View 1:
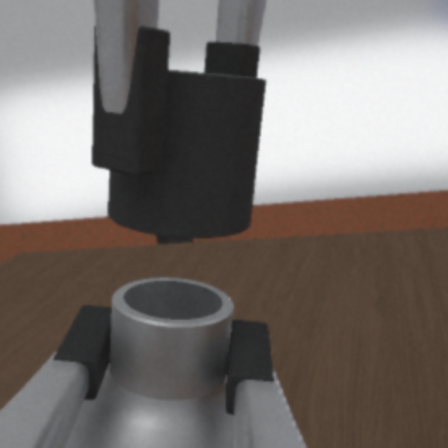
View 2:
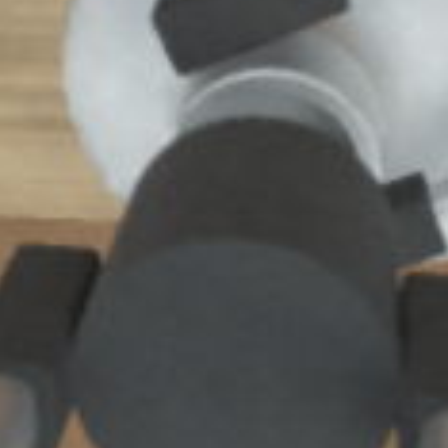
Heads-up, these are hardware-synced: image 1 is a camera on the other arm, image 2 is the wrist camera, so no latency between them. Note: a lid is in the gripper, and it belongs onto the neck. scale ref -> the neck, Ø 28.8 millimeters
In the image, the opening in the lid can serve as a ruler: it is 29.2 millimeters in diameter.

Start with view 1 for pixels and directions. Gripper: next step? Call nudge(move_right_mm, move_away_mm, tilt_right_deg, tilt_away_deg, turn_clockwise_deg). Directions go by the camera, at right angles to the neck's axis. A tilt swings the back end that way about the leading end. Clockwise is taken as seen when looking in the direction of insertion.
nudge(0.0, 0.0, 0, 0, 0)
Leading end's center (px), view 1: (179, 217)
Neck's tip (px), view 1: (173, 298)
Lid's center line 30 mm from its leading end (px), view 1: (189, 80)
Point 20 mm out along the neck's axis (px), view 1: (179, 217)
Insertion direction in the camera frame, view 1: [-0.08, 0.95, 0.30]
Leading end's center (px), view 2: (259, 241)
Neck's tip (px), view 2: (271, 173)
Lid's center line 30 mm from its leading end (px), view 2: (234, 378)
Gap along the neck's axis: 1.99 cm
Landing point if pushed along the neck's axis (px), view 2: (271, 173)
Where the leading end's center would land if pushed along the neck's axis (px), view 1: (173, 298)
